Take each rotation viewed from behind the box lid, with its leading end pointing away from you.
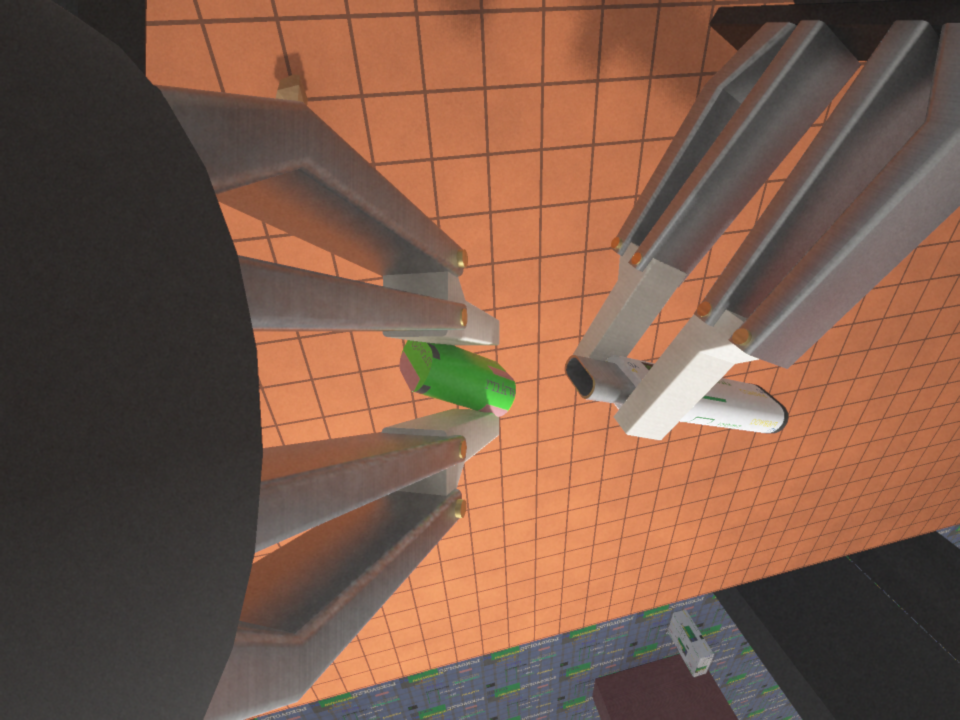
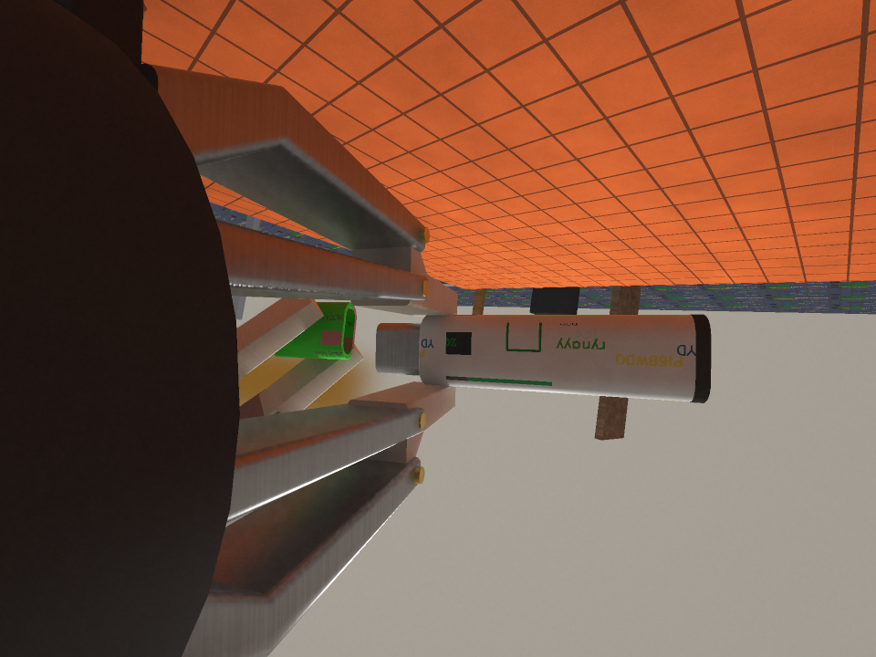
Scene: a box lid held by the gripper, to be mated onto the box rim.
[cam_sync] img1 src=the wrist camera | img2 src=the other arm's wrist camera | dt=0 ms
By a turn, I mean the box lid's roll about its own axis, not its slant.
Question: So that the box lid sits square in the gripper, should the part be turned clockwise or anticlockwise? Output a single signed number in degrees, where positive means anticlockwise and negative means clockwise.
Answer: 27

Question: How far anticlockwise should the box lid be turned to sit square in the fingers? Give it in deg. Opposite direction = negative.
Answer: 27
